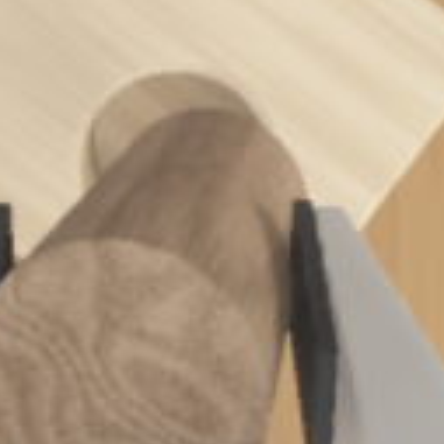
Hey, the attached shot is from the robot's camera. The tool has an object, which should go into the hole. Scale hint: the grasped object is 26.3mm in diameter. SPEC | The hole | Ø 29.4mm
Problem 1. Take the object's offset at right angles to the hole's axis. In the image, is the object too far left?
No
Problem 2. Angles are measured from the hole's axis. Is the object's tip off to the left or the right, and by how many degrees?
The right, 7°
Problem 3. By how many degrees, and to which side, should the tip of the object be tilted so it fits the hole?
7° to the left
